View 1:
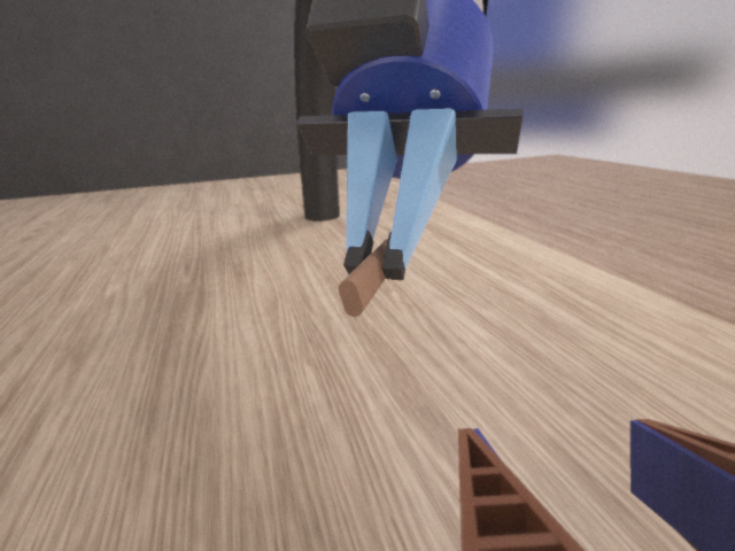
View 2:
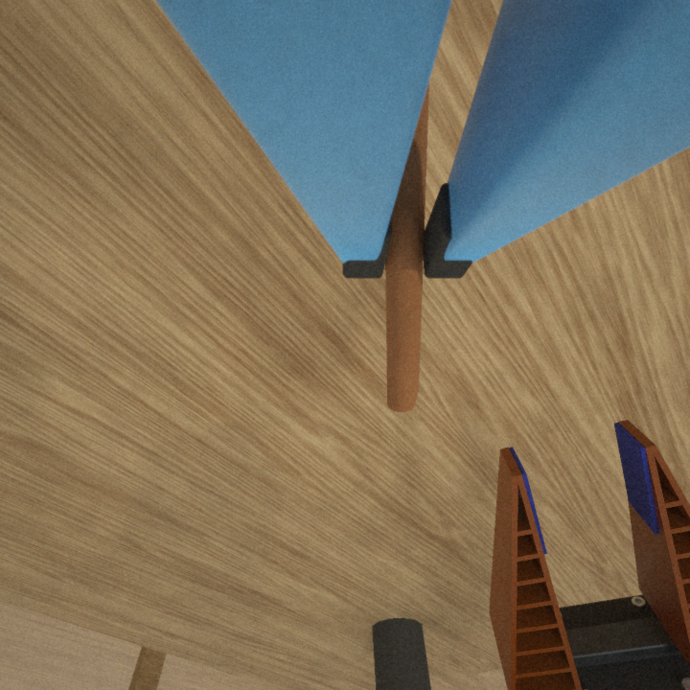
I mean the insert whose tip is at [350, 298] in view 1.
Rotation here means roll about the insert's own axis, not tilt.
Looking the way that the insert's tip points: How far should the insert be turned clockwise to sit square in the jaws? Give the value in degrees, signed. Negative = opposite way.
-17.6

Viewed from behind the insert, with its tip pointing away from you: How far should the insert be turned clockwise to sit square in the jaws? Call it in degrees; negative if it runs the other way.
-17.6

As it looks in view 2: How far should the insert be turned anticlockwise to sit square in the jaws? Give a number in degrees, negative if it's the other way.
17.6

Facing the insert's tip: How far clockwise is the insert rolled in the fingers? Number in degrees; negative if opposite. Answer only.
-17.6
